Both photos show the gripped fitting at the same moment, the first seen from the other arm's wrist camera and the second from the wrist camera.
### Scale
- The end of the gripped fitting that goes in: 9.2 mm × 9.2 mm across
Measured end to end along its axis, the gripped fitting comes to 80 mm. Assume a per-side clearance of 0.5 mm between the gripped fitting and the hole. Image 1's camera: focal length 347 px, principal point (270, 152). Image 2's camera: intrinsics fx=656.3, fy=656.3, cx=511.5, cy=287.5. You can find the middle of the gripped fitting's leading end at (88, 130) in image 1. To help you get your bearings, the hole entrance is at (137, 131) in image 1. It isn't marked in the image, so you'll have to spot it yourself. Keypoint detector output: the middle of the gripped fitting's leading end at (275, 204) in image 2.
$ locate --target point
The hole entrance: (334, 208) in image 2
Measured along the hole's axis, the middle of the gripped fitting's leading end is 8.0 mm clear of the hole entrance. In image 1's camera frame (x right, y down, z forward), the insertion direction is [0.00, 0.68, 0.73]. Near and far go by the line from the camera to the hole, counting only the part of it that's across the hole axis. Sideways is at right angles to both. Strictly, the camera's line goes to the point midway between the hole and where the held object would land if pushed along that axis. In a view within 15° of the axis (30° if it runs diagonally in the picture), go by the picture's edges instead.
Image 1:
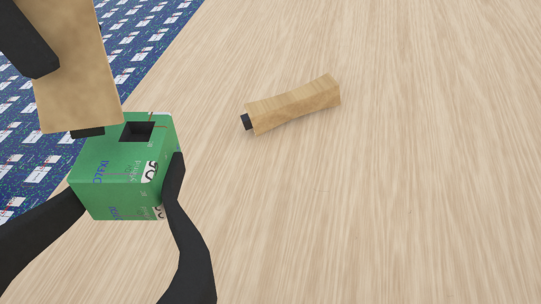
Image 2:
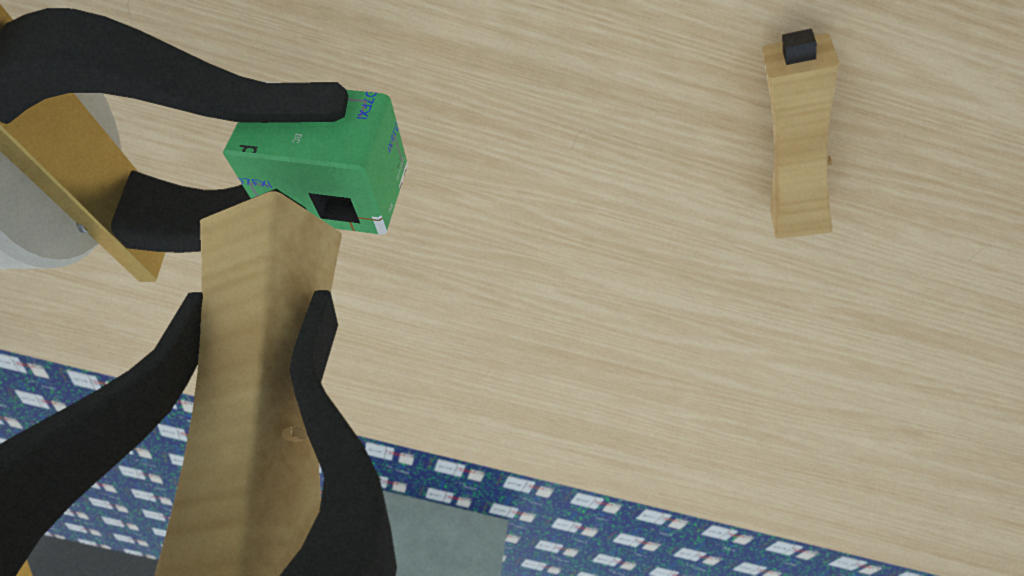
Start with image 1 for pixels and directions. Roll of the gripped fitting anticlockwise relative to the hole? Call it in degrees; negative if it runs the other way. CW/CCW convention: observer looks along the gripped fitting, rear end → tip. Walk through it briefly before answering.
Across its tip, its midline runs from (72, 132) to (103, 128)
Matched to the hole, that would run from (74, 129) to (102, 131)
So it's rolled about 24° anticlockwise
Answer: 24

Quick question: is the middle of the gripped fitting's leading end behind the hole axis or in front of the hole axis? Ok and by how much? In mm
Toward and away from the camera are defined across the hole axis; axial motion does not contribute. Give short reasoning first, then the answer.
Image 1: tip at (88, 130), hole at (137, 131)
Image 2: tip at (275, 204), hole at (334, 208)
Let g be the gap along the axis, d the offset away from image 1's camera, and s the offset to the right in image 1
s ≈ -13.5 mm
In image 1 it looks 4.9 mm out along the axis: 0.77 g + 0.64 d + 0.04 s = 4.9
In image 2 it looks 3.7 mm out along the axis: 0.86 g - 0.43 d + 0.27 s = 3.7
Solving: g = 8.0 mm, d = -1.1 mm
Answer: In front, 1.1 mm

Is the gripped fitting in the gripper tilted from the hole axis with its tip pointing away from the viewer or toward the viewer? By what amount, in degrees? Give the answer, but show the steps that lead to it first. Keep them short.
If it were straight, the gripped fitting would be seen about 52° from end-on
It's seen about 63° from end-on
Its rear end leans 63 - 52 = 11° away from the viewer, so its tip points toward the viewer
Answer: Toward, 11°

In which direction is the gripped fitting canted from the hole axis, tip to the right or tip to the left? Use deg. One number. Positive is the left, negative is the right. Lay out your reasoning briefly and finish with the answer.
Tip at (88, 130)
30 mm back along its center line: (64, 32)
If it were straight, that would be at (42, 43)
The difference has a component of 23.8 px to the right
At about 4.28 px/mm, that's 23.8 / 4.28 = 5.6 mm
Its rear end leans asin(5.6 / 30) = 11° that way, so its tip points to the left
Answer: 11

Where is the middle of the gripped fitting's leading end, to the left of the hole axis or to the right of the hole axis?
Left

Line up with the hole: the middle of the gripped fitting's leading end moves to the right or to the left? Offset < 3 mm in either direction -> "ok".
Right

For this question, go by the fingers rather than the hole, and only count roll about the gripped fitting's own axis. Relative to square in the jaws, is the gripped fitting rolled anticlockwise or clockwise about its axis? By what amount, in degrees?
Anticlockwise, 26°
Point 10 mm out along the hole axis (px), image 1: (128, 109)
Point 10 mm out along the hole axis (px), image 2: (322, 243)
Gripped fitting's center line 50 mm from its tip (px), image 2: (255, 430)
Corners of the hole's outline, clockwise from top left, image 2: (307, 192), (350, 198), (360, 223), (320, 218)
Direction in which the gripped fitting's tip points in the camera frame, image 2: [-0.08, -0.90, 0.43]
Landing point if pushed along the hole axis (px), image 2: (287, 175)
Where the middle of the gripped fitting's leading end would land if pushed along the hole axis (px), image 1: (98, 148)
